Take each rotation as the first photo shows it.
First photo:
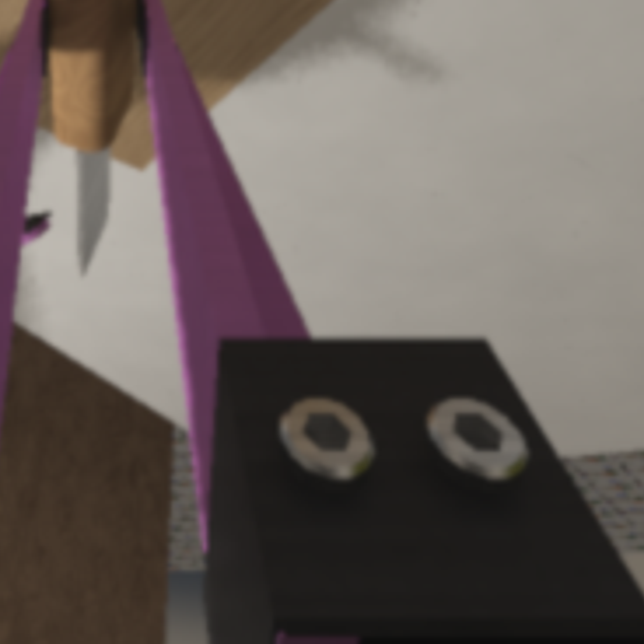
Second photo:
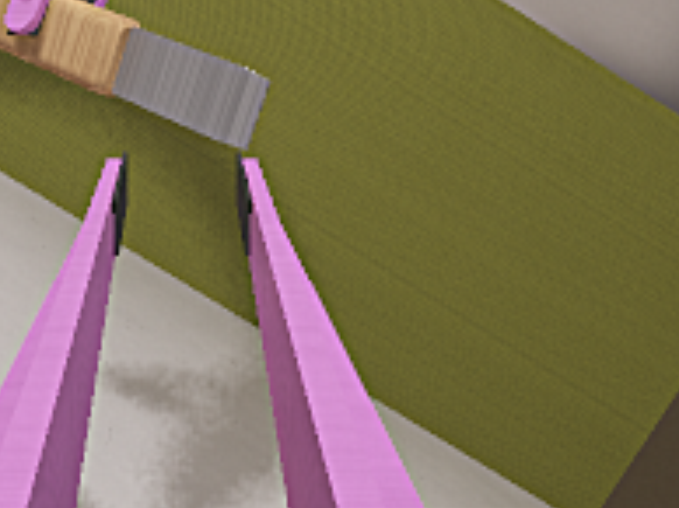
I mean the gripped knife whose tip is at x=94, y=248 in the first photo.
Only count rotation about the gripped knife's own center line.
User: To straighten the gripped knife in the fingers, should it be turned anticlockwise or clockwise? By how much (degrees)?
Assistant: 20 deg anticlockwise
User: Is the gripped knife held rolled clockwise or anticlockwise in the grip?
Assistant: Clockwise
